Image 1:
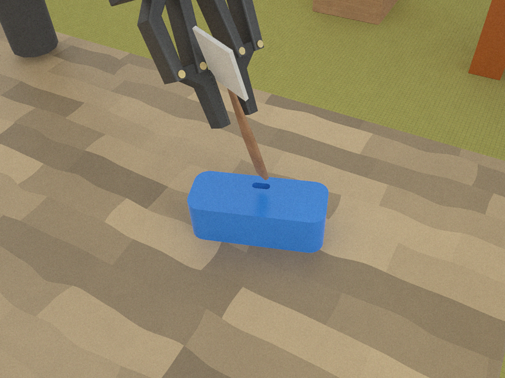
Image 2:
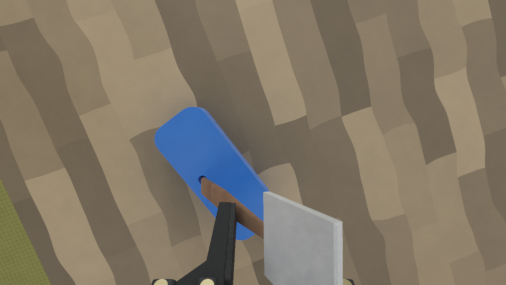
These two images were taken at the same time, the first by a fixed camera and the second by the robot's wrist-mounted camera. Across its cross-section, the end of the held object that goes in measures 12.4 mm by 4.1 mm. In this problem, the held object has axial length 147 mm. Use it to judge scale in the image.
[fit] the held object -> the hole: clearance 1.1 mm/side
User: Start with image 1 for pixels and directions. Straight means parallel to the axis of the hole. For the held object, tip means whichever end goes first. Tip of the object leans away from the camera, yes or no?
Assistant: Yes
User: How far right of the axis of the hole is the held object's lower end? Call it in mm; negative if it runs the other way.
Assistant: 2.1
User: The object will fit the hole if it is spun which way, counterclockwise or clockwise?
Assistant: counterclockwise
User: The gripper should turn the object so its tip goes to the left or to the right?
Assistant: So the tip goes to the left.
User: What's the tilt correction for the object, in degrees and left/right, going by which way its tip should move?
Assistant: 10° left
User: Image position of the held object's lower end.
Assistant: [263, 177]
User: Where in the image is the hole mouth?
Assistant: [261, 185]
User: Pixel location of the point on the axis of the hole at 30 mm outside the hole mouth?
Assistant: [260, 157]
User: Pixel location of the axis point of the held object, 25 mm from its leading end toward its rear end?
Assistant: [257, 160]
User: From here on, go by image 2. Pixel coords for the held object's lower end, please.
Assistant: [202, 185]
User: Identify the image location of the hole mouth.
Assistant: [205, 183]
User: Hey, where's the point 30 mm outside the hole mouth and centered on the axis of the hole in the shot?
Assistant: [202, 195]
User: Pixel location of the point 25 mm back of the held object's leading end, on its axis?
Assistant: [211, 191]
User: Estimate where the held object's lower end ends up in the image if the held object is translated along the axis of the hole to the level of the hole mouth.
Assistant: [204, 181]
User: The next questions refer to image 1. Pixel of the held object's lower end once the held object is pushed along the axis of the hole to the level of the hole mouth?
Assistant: [263, 186]
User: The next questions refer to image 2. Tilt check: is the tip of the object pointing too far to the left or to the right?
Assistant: left
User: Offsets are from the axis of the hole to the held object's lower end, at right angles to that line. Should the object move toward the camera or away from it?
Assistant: away
